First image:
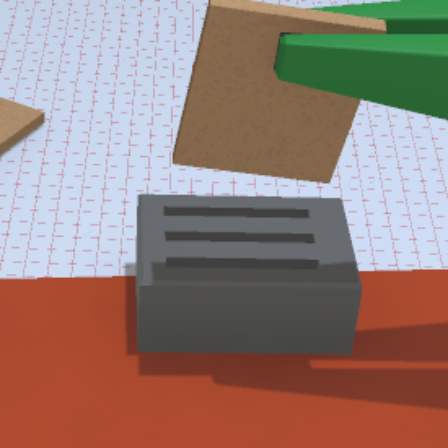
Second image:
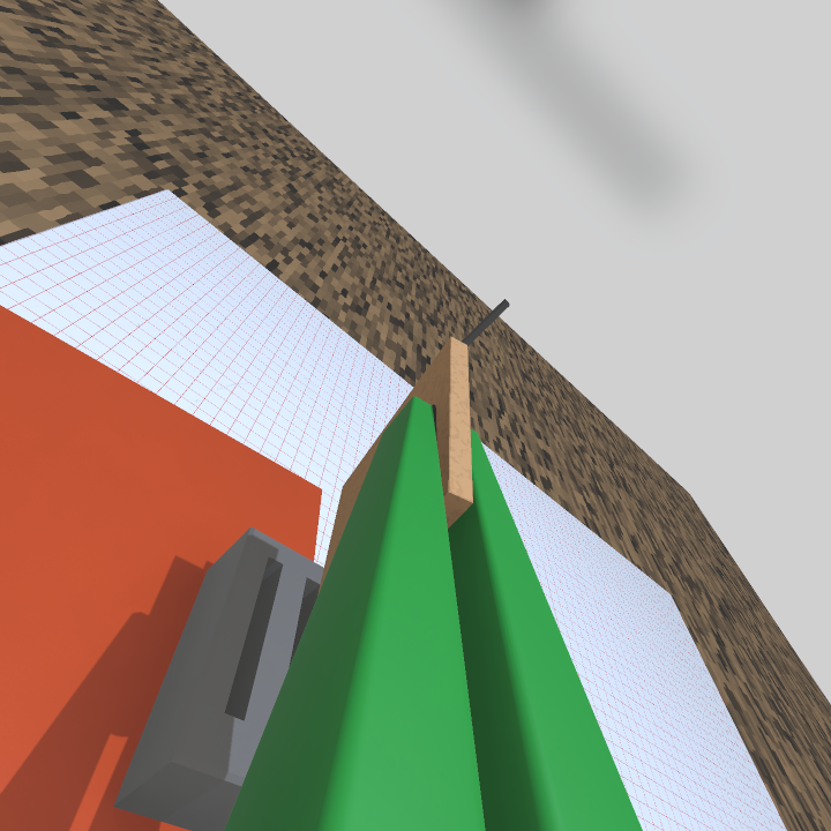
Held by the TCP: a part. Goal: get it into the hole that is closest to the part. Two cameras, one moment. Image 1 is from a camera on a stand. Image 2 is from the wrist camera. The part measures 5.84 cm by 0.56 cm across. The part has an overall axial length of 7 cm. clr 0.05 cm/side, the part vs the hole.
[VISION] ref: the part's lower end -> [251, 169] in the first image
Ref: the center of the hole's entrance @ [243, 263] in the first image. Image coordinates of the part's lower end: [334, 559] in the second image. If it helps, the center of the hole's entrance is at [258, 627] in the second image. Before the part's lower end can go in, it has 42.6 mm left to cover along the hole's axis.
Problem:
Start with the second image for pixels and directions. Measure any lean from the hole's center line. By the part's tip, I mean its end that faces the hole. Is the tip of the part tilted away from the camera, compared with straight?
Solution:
Yes
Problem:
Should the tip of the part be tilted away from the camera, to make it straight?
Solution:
No
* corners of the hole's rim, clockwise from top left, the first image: [166, 257], [318, 259], [320, 269], [166, 267]
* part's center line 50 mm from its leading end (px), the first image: [284, 61]
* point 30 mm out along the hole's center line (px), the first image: [249, 197]
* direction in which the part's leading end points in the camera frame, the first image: [-0.19, 0.59, 0.78]
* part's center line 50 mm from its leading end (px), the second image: [416, 457]
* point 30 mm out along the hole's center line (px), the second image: [311, 581]
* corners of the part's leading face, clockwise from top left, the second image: [342, 486], [356, 492], [324, 654], [305, 648]
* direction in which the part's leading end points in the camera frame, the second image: [-0.50, 0.66, 0.56]
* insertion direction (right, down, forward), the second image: [-0.67, 0.64, 0.39]
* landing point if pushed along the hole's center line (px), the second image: [257, 626]
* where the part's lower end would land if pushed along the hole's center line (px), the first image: [242, 263]
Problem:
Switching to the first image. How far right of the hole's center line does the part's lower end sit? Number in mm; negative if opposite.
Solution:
-0.2
